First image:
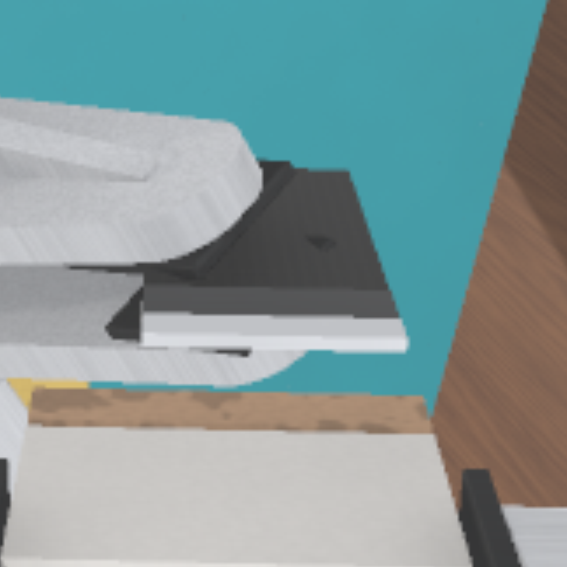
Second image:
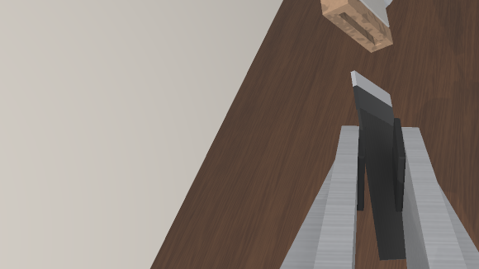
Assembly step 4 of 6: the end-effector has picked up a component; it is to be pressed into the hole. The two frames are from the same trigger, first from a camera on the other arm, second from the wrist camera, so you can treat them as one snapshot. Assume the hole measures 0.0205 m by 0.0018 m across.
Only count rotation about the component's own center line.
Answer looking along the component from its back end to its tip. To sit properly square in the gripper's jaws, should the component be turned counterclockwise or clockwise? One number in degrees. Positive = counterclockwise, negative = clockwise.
-30

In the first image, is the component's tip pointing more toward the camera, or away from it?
Toward
